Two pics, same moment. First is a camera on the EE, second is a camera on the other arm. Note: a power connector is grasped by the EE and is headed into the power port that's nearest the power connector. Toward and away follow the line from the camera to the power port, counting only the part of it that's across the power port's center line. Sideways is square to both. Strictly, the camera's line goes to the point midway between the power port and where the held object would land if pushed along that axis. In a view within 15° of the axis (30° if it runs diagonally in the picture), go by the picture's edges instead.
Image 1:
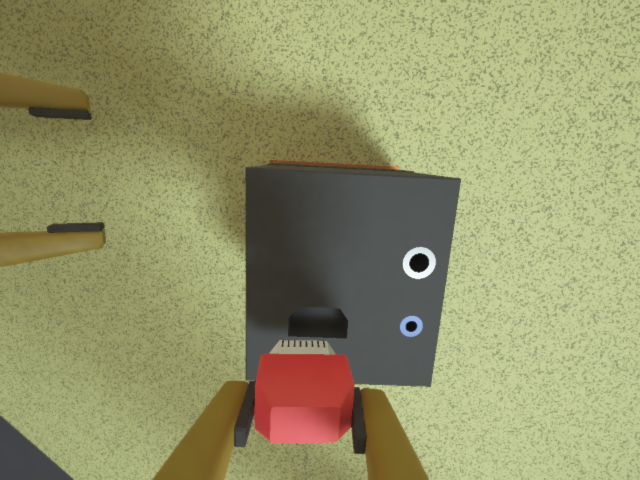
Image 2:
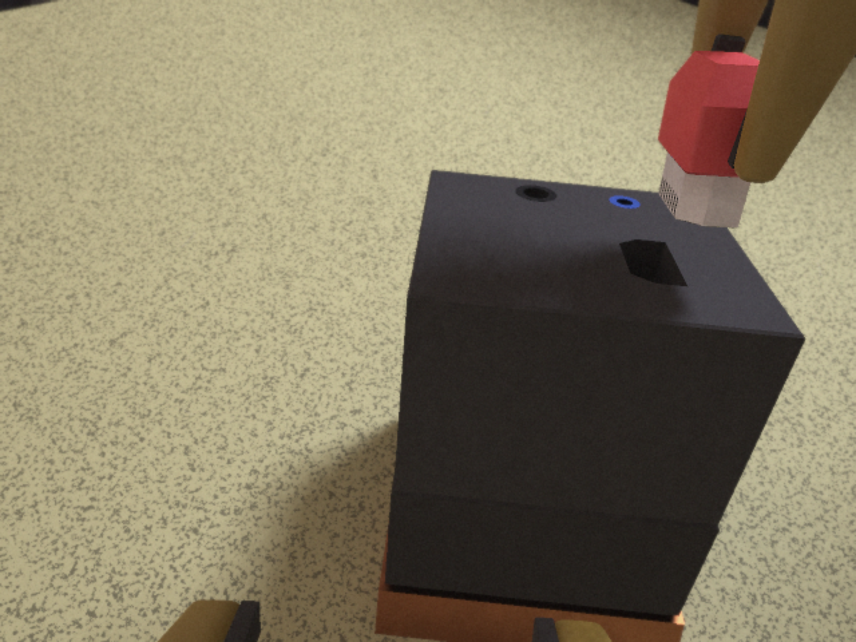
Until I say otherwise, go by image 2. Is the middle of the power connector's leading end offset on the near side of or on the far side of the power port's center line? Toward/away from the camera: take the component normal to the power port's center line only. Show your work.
Image 2: leading end at (693, 208), power port at (650, 260)
Image 1: leading end at (302, 356), power port at (318, 322)
Let g be the gap along the axis, d the offset away from image 2's camera, and s the offset to the right in image 2
s ≈ 5.0 mm
In image 2 it looks 11.6 mm out along the axis: 0.91 g + 0.42 d - 0.01 s = 11.6
In image 1 it looks -4.8 mm across the axis (right is positive): 0.92 d - 0.4 s = -4.8
Solving: g = 14.2 mm, d = -3.0 mm
So: Near side

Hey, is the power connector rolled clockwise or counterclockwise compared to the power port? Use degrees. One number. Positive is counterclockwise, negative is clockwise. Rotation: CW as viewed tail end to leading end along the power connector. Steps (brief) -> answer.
Across its leading end, its midline runs from (665, 206) to (721, 209)
Matched to the power port, that would run from (665, 206) to (721, 209)
So it's rolled about 0°
So: 0

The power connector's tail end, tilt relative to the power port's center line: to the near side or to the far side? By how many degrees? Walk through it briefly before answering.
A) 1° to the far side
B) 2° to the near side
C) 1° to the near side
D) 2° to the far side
Leading end at (693, 208)
20 mm back along its center line: (719, 100)
If it were straight, that would be at (726, 102)
The difference has a component of 0.9 px to the far side
At about 1.3 px/mm, that's 0.9 / 1.3 = 0.7 mm
Its tail end leans asin(0.7 / 20) = 2° that way, so its leading end points to the near side
So: D

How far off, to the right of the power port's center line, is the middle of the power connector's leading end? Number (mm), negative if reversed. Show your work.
Leading end at (693, 208), power port at (650, 260)
Gap along the axis ≈ 14.3 mm
Pushed straight in, it lands at (672, 272)
Its miss has a component of 25.3 px right
Scale that way ≈ 5.07 px/mm
Offset = 25.3 / 5.07 = 5.0 mm
So: 5.0

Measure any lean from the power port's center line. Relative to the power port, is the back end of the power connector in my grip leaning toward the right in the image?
No

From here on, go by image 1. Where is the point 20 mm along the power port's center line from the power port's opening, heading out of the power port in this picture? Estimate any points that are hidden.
(319, 357)

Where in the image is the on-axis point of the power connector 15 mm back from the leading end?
(303, 389)

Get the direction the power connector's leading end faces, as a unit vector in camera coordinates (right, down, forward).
[-0.07, -0.19, 0.98]

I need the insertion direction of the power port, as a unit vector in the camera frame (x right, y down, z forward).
[-0.02, -0.23, 0.97]

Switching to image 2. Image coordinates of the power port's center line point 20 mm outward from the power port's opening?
(677, 169)

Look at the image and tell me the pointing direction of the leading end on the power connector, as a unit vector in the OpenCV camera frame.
[-0.04, 0.86, 0.50]

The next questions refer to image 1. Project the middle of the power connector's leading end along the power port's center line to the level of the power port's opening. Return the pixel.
(304, 332)
